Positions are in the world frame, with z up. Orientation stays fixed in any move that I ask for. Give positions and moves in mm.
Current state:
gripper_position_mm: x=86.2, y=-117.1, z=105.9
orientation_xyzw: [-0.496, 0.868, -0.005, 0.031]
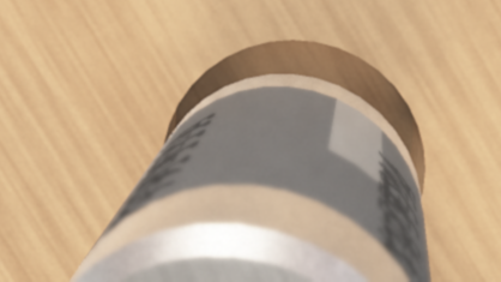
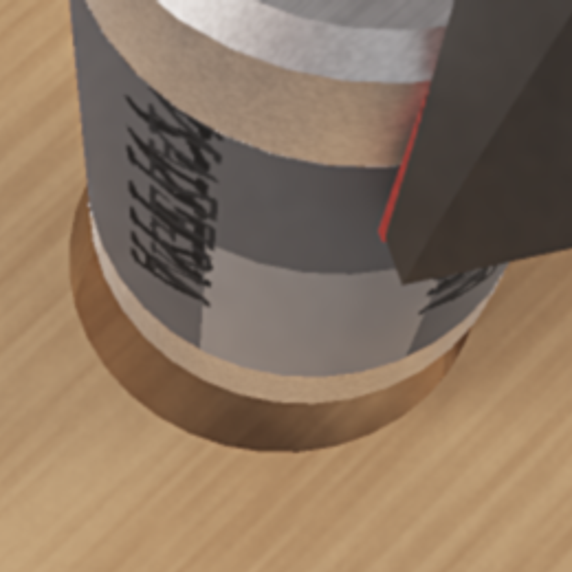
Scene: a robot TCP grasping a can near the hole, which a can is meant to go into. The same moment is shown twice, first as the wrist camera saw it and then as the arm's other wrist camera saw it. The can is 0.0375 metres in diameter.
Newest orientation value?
[-0.496, 0.868, -0.005, 0.031]

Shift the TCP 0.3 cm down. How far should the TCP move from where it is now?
x=0.0, y=0.0, z=-3.0
